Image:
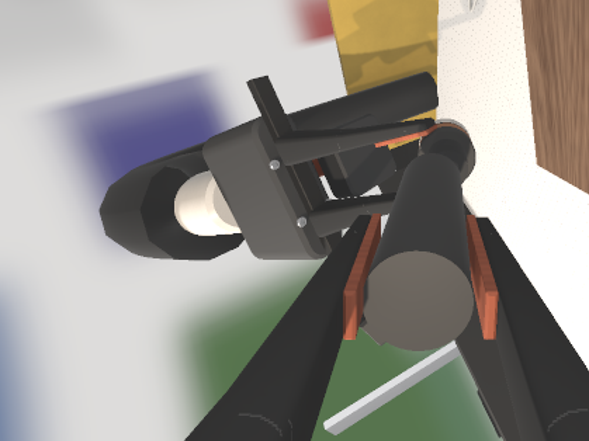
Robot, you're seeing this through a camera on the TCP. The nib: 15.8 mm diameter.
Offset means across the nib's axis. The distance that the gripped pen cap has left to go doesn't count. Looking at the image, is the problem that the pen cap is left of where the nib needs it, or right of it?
It's left of it.

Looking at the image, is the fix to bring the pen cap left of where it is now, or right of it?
The fix is to bring it right.

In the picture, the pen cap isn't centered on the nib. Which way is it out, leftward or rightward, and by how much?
Leftward, 6 mm

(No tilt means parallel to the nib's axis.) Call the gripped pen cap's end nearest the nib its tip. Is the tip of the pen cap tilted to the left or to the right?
The tip is tilted to the right.

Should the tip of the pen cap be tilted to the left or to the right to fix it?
The tip should be tilted to the left.

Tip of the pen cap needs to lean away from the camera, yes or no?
Yes

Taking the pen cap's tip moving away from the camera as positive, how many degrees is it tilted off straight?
-2°

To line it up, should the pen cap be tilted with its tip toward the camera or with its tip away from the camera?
Tilt it 2° with its tip away from the camera.
